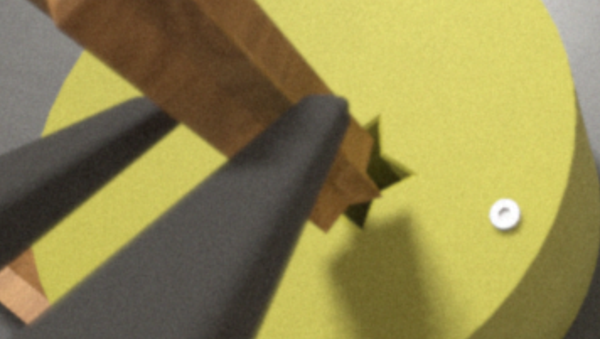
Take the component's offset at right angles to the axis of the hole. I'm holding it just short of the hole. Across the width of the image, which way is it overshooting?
To the right.

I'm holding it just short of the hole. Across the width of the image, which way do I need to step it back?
To the left.

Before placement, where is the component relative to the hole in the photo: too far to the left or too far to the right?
It's too far to the right.

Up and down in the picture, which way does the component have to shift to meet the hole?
Up

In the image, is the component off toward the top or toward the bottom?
Bottom

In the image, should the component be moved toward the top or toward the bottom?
Top

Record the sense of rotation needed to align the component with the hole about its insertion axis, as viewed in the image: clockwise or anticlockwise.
anticlockwise

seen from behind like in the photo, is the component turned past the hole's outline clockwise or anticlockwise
clockwise
